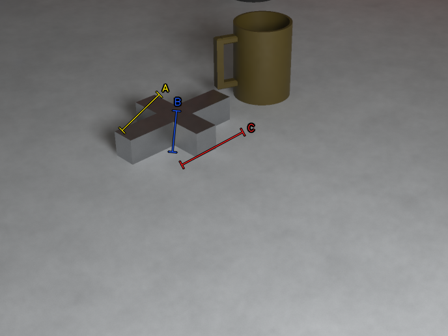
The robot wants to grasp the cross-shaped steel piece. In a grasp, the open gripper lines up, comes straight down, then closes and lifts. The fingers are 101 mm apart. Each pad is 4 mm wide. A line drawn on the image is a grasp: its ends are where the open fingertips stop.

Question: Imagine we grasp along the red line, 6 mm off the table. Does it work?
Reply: No.
